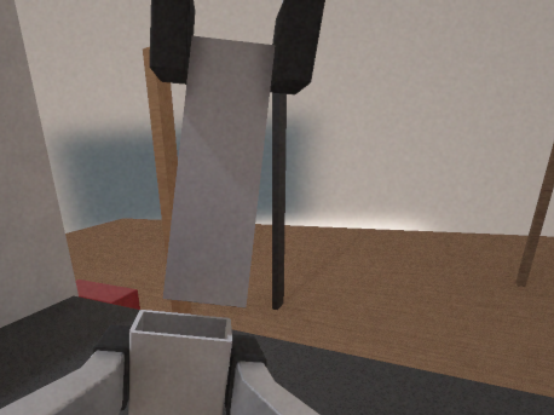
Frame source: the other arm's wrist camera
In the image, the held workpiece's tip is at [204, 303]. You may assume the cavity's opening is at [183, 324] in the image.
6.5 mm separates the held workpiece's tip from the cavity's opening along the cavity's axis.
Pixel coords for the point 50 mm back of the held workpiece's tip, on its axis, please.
[223, 130]

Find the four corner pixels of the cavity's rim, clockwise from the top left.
[143, 311], [226, 319], [227, 339], [134, 330]

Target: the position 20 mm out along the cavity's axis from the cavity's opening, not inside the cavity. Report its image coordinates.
[188, 257]

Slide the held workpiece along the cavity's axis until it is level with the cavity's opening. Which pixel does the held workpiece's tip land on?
[202, 323]

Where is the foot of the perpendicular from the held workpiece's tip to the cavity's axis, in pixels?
[184, 304]

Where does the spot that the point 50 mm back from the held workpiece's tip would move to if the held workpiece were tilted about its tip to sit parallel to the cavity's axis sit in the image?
[222, 109]

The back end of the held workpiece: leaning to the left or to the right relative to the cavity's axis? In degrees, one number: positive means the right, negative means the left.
1

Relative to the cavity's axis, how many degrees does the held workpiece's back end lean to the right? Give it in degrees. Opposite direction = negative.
1

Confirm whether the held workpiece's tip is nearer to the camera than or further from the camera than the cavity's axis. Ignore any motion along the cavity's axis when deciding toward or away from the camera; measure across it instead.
further

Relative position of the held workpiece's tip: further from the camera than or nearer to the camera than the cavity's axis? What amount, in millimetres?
further, 2 mm

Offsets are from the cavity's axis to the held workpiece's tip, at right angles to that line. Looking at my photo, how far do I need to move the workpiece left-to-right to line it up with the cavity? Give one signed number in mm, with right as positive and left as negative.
-6 mm

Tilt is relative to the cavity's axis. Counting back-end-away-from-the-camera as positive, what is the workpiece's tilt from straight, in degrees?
22 degrees

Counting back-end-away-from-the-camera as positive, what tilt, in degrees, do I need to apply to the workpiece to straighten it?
-22 degrees

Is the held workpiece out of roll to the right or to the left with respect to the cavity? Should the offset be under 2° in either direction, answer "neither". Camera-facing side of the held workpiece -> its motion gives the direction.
neither
